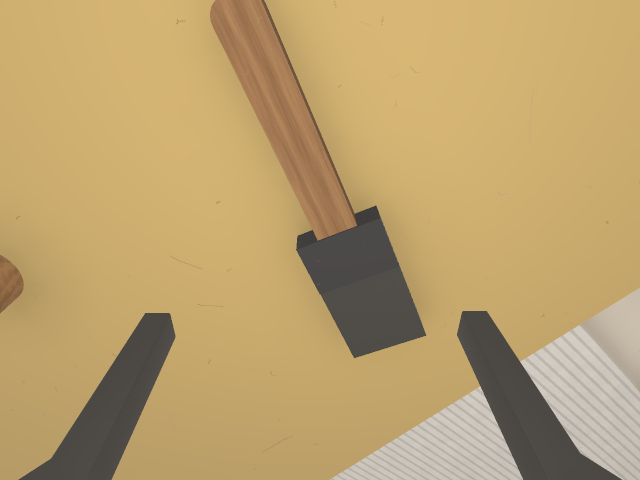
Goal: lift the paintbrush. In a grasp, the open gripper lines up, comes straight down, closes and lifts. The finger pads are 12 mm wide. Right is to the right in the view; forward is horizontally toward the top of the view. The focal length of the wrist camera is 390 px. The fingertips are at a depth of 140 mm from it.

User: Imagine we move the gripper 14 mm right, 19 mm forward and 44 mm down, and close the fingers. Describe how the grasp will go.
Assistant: It's held firmly, and lifts cleanly.
